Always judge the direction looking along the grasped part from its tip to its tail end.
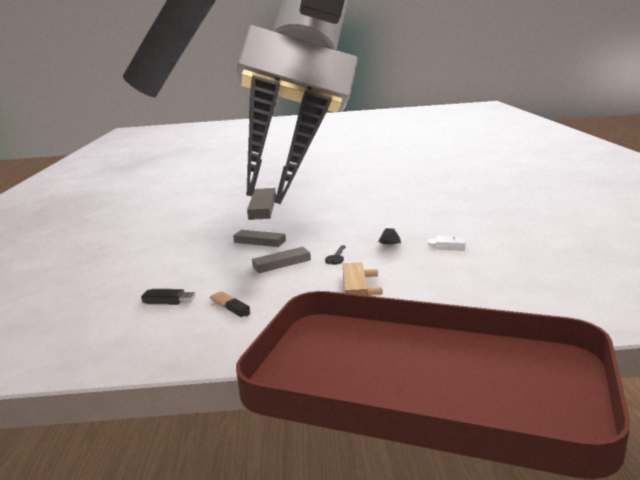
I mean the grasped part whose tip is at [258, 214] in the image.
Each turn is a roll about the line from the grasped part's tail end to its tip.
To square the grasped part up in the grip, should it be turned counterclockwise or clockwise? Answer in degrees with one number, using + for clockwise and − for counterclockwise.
20
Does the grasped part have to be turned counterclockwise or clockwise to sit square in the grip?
clockwise
